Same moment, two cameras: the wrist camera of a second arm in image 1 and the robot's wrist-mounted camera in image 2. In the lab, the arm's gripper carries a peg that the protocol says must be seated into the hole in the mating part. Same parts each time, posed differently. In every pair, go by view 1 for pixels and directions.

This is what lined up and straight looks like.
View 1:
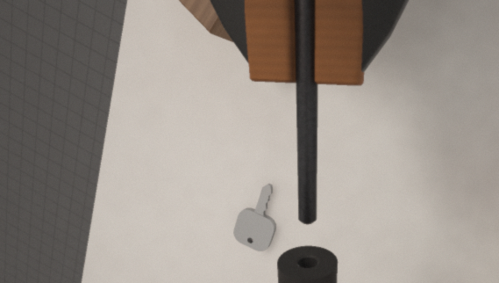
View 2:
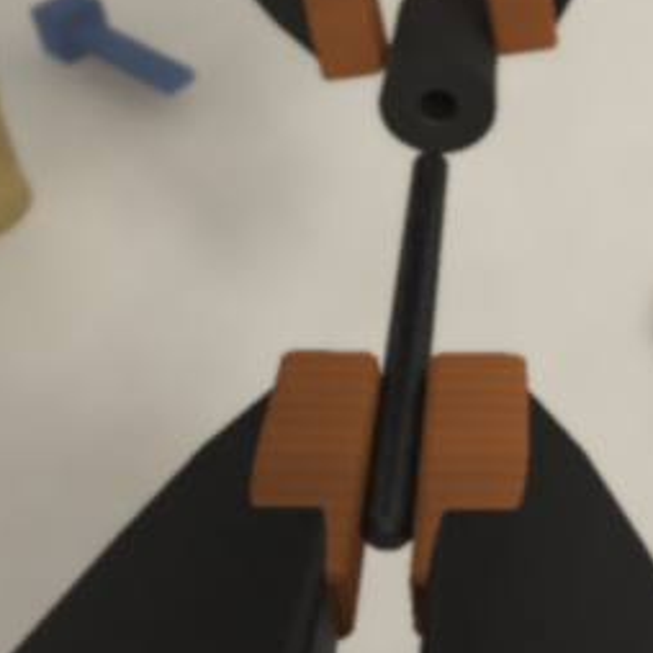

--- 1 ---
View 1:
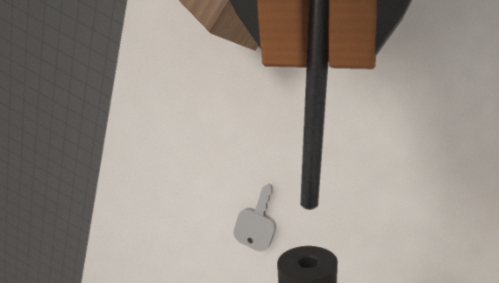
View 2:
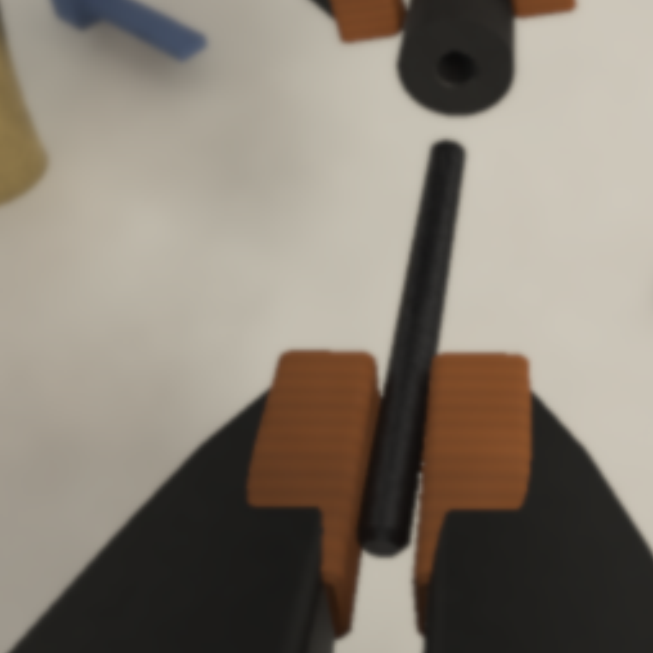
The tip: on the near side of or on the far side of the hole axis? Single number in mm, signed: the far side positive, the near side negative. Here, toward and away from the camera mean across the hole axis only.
1.4

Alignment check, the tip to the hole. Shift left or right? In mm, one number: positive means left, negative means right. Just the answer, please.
0.4

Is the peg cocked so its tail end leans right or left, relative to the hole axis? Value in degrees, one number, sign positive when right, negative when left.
3

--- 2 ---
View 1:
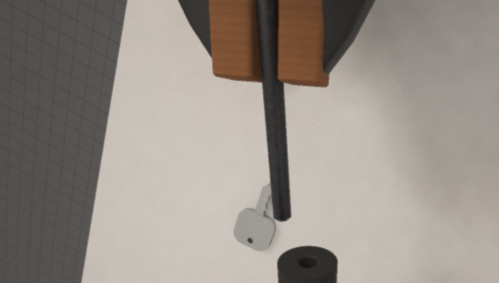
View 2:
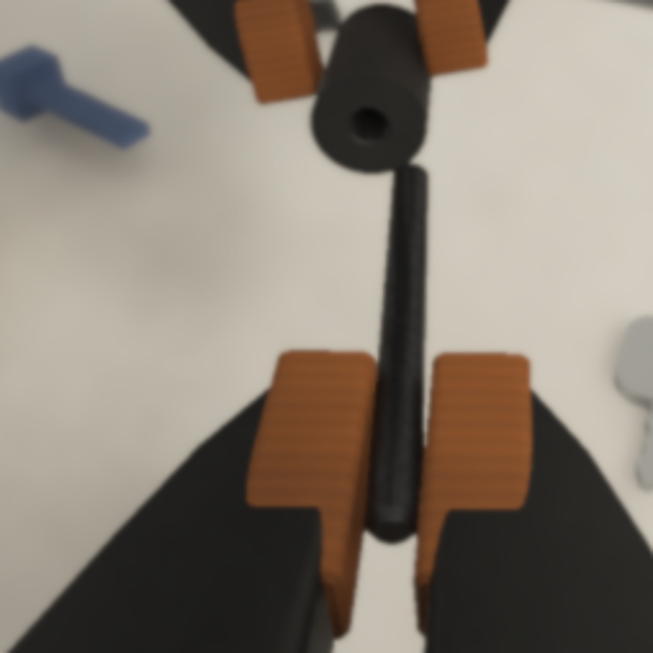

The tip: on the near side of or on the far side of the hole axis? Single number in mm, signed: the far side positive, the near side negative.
1.8

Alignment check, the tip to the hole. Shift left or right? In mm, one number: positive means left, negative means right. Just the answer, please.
-6.0

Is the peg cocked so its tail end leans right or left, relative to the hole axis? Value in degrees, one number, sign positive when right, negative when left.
-2

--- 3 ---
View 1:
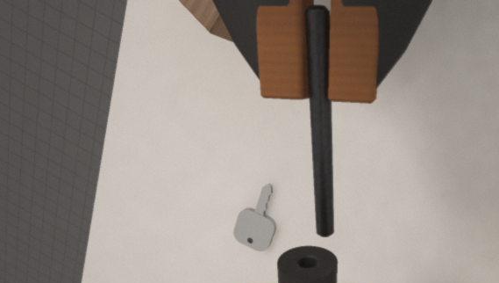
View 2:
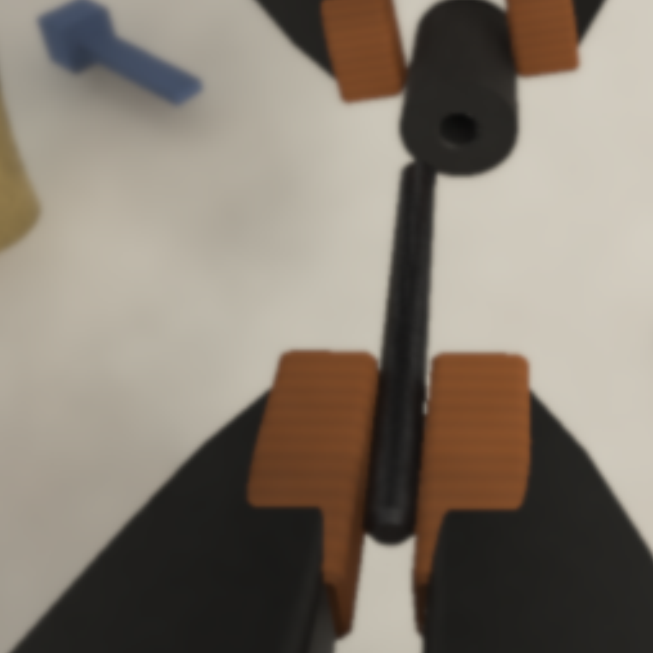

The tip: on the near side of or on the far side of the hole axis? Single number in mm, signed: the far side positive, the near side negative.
-1.0

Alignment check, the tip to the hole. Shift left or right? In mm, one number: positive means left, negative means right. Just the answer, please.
4.3

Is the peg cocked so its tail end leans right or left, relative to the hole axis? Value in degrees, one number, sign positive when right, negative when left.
-3

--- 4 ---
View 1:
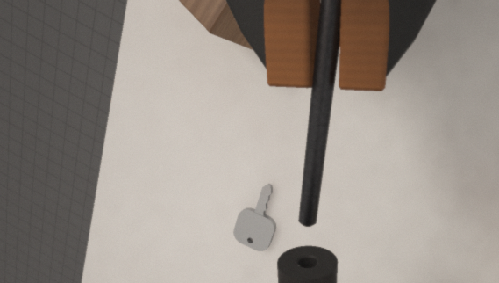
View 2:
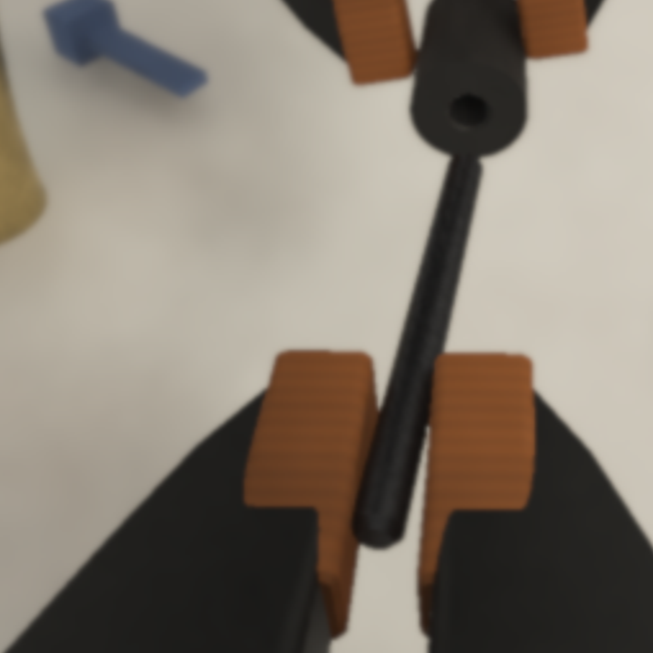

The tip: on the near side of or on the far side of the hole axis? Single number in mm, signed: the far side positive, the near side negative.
0.0

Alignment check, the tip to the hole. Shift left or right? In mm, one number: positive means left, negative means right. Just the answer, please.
-0.1

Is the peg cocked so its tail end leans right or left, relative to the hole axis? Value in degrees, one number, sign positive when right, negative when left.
6
